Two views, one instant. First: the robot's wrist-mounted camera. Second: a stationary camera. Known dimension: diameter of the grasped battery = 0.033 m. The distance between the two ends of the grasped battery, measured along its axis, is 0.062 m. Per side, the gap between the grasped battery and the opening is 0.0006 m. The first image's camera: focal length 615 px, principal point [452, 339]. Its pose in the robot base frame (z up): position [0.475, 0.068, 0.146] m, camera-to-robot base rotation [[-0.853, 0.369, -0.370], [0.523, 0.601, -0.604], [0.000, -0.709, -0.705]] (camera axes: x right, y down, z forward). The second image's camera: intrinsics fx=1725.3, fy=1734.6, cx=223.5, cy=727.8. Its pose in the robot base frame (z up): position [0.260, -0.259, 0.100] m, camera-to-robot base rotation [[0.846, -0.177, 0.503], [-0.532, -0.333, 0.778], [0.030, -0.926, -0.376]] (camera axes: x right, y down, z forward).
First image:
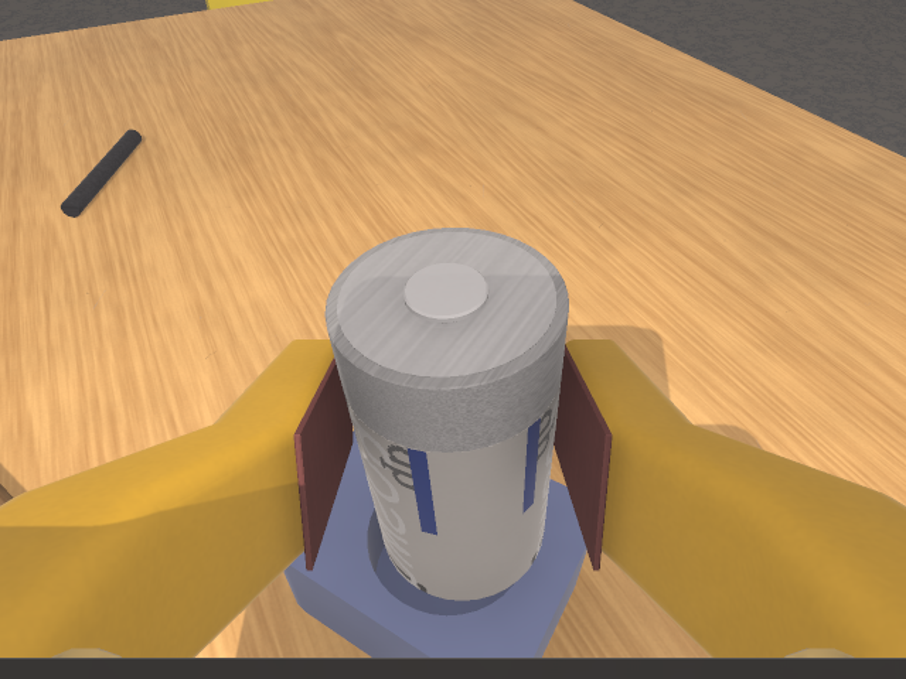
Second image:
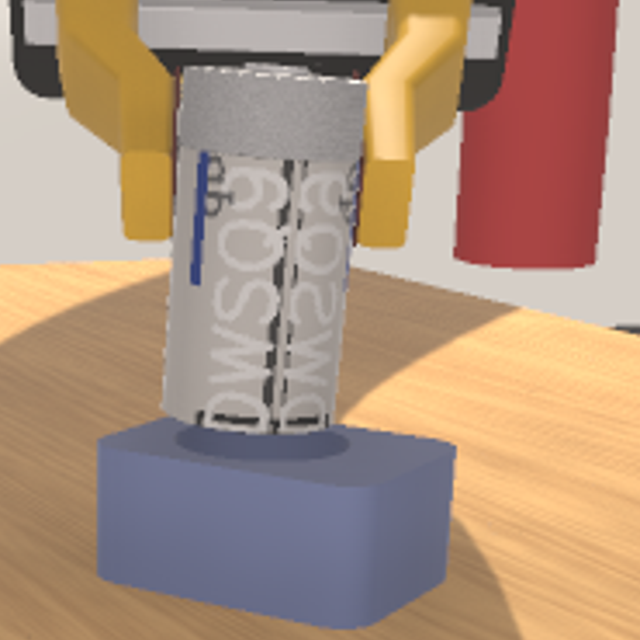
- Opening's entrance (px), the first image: [448, 532]
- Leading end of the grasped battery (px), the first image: [462, 520]
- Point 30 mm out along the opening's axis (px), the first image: [447, 450]
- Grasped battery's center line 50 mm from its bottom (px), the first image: [450, 351]
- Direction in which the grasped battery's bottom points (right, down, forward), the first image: [0.05, 0.71, 0.70]
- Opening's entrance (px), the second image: [262, 440]
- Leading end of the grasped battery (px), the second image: [247, 415]
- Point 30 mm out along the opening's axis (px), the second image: [268, 280]
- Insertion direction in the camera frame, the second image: [-0.03, 0.93, 0.38]
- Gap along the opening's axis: 0.48 cm
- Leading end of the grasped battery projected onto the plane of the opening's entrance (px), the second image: [246, 440]
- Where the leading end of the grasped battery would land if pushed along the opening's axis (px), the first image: [462, 532]
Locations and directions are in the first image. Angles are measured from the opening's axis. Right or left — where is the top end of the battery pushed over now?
It is pushed over to the left.
